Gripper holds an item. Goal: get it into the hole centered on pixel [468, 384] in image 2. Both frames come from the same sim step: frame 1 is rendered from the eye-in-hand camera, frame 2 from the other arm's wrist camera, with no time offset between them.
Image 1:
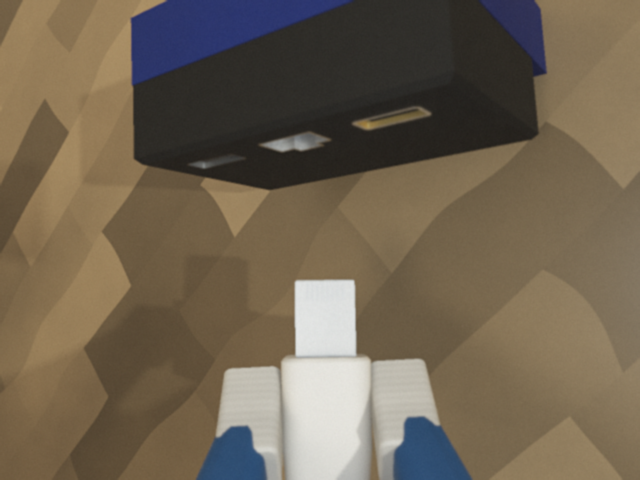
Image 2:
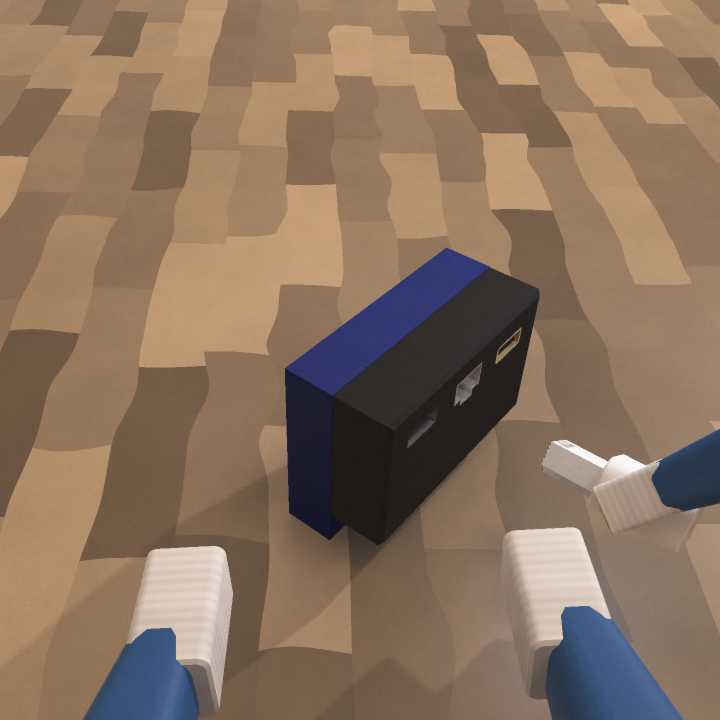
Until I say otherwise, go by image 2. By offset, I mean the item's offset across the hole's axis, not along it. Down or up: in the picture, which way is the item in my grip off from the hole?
down
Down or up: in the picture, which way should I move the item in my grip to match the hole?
up
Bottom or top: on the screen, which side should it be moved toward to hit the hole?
top
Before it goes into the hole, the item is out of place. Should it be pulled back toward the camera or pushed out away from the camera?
Pulled back
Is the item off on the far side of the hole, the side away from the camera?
Yes
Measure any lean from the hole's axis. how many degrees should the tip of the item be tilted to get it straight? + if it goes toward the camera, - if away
+2.0°
